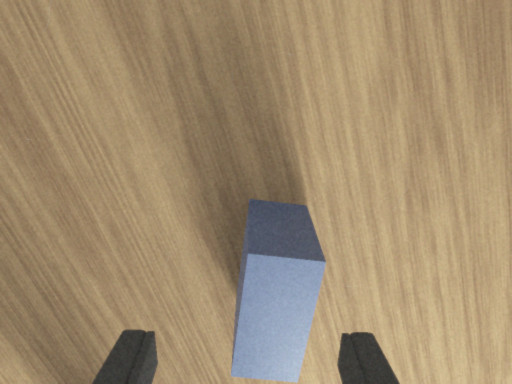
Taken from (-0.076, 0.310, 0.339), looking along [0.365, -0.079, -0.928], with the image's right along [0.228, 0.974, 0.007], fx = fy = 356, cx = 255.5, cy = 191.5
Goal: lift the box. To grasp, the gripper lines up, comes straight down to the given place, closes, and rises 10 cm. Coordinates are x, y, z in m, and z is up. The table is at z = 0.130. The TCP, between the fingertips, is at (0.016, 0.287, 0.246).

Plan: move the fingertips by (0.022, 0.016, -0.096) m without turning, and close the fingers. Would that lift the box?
Yes

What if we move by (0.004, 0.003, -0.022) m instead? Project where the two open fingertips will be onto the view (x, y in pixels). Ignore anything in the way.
(181, 310) and (336, 312)

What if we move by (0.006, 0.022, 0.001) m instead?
(223, 350) and (404, 351)

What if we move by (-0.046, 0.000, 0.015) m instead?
(82, 257) and (326, 260)

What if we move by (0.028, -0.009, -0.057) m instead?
(185, 305) and (304, 306)
